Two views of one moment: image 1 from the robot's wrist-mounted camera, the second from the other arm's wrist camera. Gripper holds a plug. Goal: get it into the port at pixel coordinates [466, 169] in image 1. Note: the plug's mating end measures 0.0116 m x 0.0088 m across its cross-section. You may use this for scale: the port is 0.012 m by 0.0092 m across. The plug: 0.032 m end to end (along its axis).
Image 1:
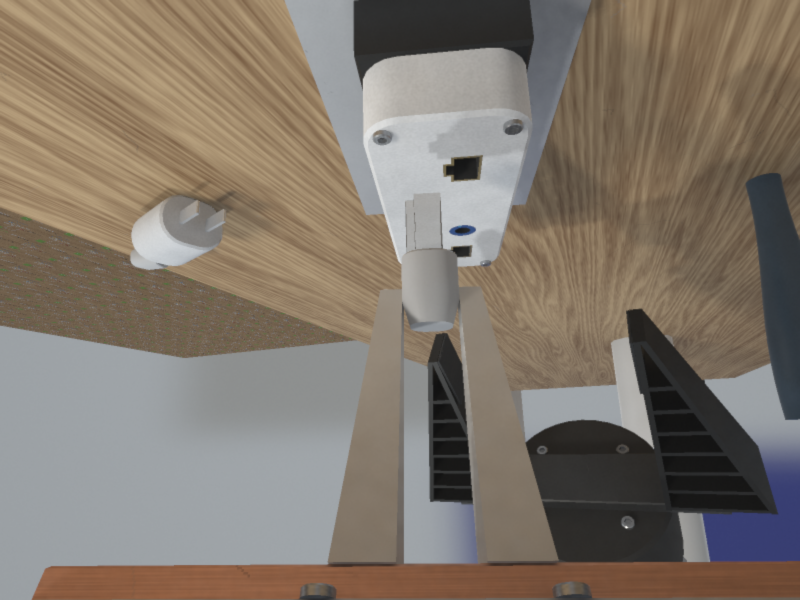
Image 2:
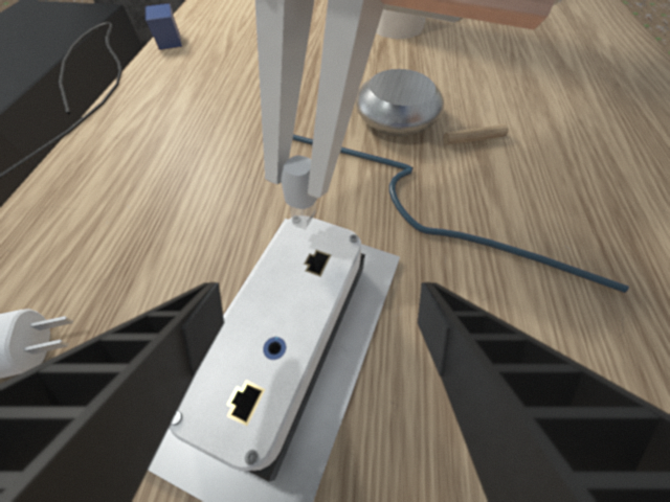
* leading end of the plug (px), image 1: [427, 203]
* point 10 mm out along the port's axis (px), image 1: [468, 201]
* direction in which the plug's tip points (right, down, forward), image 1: [-0.02, -0.96, 0.27]
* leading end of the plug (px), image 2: [304, 219]
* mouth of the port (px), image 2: [318, 262]
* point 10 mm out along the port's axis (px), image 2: [317, 251]
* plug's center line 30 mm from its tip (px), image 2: [298, 169]
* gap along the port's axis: 15.3 mm
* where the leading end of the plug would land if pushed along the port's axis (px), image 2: [307, 238]
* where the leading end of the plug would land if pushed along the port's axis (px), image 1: [424, 150]
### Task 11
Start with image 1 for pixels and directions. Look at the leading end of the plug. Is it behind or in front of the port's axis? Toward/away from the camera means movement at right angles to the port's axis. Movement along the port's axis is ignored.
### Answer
in front
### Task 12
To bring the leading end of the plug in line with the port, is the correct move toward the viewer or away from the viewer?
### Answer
away
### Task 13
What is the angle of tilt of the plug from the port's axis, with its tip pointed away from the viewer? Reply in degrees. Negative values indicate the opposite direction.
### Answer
1
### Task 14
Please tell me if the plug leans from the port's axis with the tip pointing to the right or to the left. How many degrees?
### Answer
0 deg
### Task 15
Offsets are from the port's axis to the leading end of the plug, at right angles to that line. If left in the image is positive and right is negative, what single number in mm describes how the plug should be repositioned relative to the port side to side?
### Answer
-10.9 mm
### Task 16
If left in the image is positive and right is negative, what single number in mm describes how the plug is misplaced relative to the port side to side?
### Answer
+10.9 mm
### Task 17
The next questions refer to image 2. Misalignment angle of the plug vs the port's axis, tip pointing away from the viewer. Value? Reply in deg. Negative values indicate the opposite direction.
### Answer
-1
